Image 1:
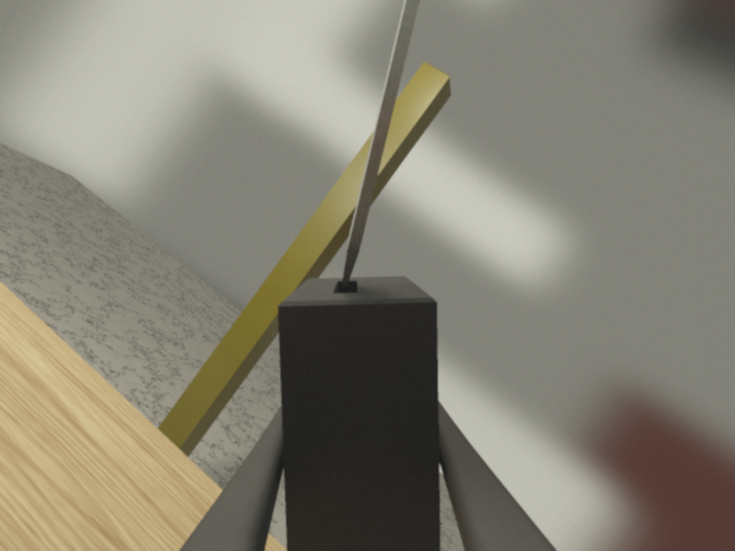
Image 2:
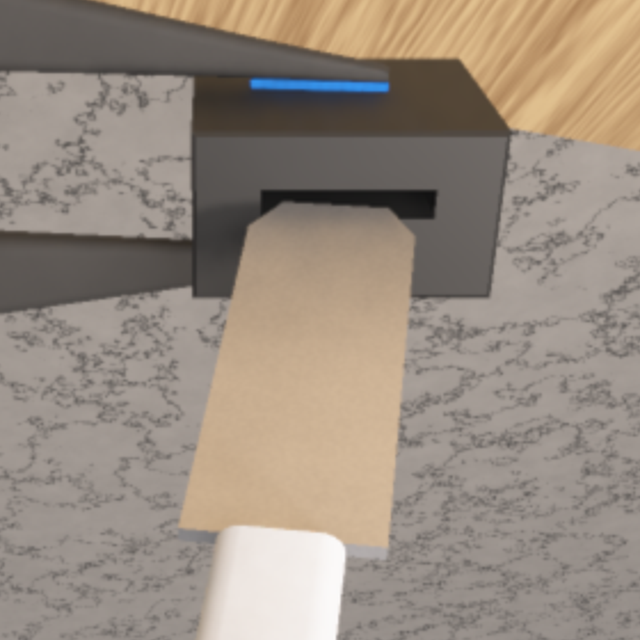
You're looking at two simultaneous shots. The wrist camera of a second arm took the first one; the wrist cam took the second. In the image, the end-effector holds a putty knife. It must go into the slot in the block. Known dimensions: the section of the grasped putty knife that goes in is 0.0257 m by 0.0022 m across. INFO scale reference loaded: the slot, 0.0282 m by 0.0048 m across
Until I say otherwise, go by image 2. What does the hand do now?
Tilt the putty knife's rear end 13 degrees right and 12 degrees to the near side, pivoting on its tip. Move the putty knife 2.1 mm right. Then guide it straight in.
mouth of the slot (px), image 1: (346, 286)
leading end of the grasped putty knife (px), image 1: (345, 276)
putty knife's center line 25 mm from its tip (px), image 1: (373, 160)
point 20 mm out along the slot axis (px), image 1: (343, 193)
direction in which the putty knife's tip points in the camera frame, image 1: [-0.23, 0.95, 0.22]
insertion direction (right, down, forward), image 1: [0.02, 1.00, 0.07]
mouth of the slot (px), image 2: (348, 204)
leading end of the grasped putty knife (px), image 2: (335, 208)
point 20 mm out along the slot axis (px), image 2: (360, 246)
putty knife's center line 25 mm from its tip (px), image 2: (320, 303)
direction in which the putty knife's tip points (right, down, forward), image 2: [0.15, -0.76, 0.63]
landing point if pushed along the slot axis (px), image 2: (334, 204)
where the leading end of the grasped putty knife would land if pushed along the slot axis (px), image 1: (345, 287)
